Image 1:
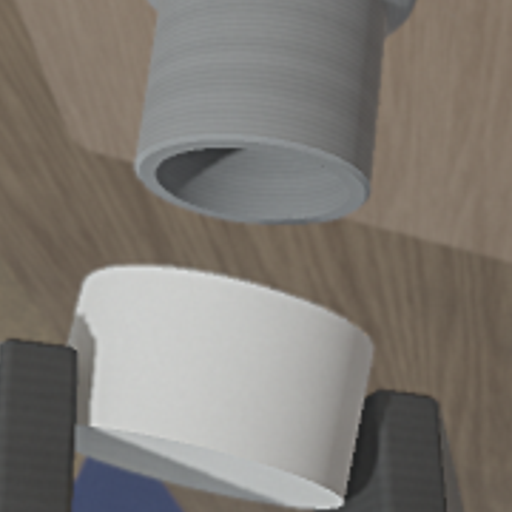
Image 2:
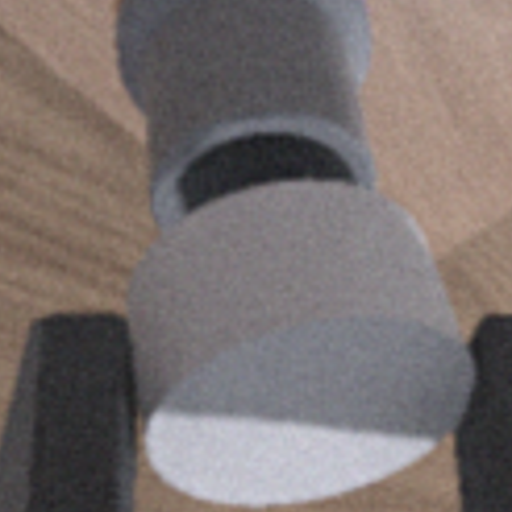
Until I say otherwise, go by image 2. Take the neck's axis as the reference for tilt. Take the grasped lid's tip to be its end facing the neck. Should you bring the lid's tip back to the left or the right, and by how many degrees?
The right, 6°
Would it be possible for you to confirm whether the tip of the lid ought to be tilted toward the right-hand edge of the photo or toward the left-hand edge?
It ought to be tilted toward the right-hand edge.
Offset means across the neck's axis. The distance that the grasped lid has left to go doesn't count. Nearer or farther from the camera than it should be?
nearer
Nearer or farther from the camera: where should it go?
farther
